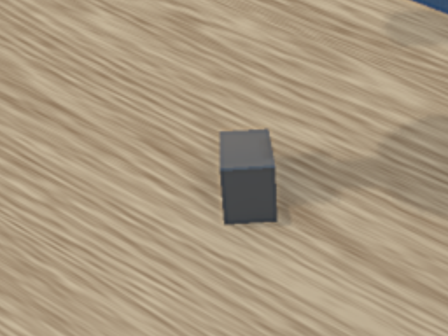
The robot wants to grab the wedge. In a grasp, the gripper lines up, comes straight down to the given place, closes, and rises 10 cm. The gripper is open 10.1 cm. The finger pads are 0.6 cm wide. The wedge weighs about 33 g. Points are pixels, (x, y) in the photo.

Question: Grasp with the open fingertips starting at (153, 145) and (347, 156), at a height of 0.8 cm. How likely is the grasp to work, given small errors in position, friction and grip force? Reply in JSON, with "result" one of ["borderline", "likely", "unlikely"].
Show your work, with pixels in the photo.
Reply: Way in: clear.
The fingers overlap it by 0.8 cm from their tips.
Width at the pads: 2.7 cm
Once gripped, the pads press on it about 10° from head-on.
Weight: about 33 g
Center of mass: (247, 171), 2.2 cm horizontally from the middle of where it's gripped
The pads can hold that.
Answer: {"result": "likely"}
